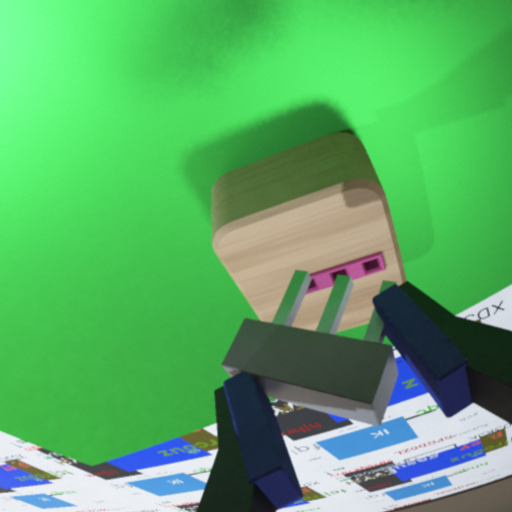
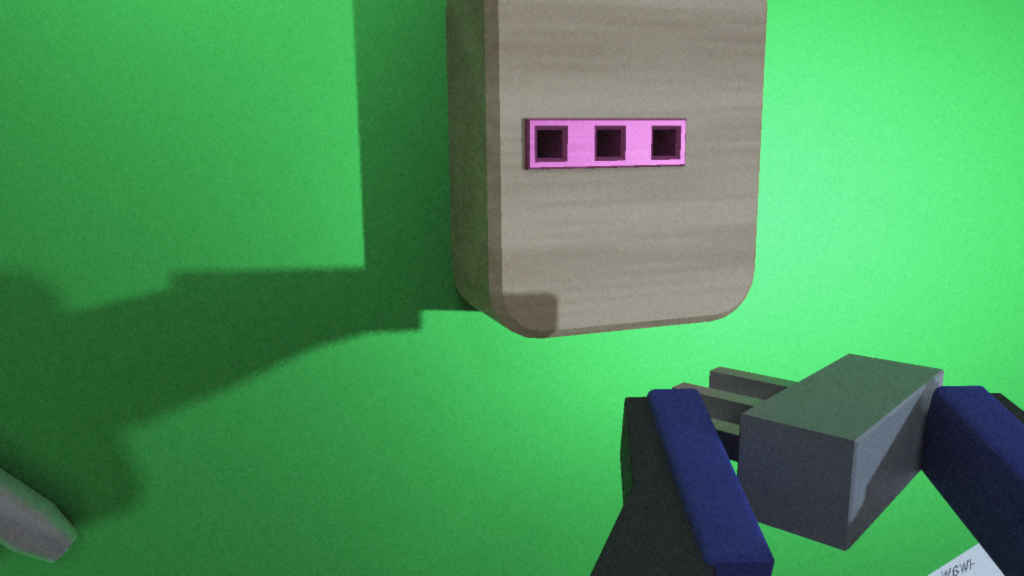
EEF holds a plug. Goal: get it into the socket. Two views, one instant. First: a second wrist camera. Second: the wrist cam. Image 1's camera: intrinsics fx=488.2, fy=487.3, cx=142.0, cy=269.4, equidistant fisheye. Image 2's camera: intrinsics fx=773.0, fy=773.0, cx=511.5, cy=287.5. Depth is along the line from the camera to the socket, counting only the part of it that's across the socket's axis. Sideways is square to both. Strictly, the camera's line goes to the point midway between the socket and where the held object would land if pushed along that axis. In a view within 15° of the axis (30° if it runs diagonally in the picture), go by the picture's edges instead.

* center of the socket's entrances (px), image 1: (340, 276)
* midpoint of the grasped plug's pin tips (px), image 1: (345, 279)
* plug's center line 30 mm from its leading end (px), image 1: (303, 387)
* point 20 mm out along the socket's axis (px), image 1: (350, 322)
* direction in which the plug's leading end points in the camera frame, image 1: [0.49, -0.79, 0.38]
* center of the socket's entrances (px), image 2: (610, 143)
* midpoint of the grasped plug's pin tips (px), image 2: (677, 395)
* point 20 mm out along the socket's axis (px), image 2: (665, 142)
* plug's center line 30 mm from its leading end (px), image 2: (882, 444)
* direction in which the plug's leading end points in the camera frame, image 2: [-0.75, -0.12, 0.66]
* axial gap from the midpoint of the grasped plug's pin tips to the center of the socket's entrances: 33.7 mm
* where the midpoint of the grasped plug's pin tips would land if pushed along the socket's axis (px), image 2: (585, 344)
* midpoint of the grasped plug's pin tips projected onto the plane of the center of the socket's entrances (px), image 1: (323, 193)
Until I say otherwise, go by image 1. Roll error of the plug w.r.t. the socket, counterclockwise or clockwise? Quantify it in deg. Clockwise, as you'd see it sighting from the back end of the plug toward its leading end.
clockwise, 1°
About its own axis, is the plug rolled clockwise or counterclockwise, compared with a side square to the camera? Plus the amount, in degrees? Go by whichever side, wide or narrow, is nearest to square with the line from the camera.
counterclockwise, 24°
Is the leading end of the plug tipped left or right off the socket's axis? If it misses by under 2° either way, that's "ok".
right
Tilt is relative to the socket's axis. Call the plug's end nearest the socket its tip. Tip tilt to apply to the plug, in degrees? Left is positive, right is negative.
+29°
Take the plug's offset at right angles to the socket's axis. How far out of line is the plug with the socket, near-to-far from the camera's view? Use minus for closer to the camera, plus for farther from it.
-38.9 mm
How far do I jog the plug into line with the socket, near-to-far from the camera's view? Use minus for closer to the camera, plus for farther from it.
+38.9 mm
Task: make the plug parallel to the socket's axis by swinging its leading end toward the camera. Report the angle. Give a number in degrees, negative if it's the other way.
-2
